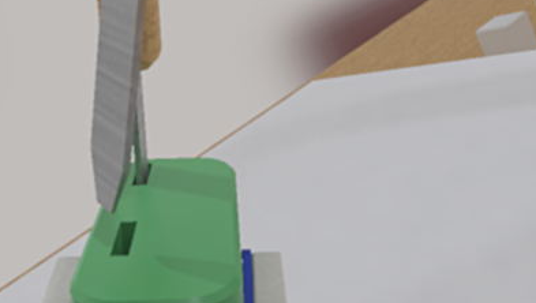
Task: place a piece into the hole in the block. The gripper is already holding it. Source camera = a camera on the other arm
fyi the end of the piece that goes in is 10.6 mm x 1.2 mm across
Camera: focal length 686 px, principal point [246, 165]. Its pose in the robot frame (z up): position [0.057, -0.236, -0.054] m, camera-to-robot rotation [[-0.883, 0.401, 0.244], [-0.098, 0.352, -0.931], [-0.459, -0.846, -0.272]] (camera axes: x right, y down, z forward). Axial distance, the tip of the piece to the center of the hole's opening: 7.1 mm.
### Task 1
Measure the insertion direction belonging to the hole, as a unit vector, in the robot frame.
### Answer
[0.44, 0.00, -0.90]
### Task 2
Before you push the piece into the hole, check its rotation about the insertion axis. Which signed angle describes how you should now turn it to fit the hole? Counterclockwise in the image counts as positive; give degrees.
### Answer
-35°
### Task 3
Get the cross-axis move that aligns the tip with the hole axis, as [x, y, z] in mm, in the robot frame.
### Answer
[-1.1, -3.9, -0.6]
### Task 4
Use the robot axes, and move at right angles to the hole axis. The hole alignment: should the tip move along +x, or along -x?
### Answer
-x
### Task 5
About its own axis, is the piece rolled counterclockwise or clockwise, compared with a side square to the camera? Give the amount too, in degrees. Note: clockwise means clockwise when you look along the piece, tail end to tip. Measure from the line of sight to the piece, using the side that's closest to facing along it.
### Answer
Counterclockwise, 28°
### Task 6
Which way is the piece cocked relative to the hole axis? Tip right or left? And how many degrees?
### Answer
Left, 9°
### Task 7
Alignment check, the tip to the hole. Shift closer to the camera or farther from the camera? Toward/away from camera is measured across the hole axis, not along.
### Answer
Farther
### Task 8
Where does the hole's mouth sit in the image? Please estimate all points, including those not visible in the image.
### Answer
[124, 237]
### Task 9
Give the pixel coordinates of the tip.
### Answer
[105, 207]
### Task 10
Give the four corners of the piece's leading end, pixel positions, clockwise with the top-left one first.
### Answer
[96, 201], [100, 200], [114, 213], [110, 213]
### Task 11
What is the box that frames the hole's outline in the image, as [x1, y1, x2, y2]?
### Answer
[109, 221, 137, 256]
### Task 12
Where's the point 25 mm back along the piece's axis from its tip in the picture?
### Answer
[119, 44]
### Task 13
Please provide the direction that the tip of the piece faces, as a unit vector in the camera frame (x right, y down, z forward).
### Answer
[-0.14, 0.93, 0.33]
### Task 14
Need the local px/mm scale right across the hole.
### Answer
6.3
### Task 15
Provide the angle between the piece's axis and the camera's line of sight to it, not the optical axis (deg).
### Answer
66°
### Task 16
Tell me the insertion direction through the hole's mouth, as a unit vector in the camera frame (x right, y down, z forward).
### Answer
[0.02, 0.94, 0.35]
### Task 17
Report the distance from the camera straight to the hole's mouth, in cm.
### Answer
11.3 cm
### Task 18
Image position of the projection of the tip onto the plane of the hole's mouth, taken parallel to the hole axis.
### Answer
[109, 248]
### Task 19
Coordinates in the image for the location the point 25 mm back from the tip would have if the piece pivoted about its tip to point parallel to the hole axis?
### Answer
[89, 42]
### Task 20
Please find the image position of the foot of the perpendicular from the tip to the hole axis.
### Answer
[120, 197]
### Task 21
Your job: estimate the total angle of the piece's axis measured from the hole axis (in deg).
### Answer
9°
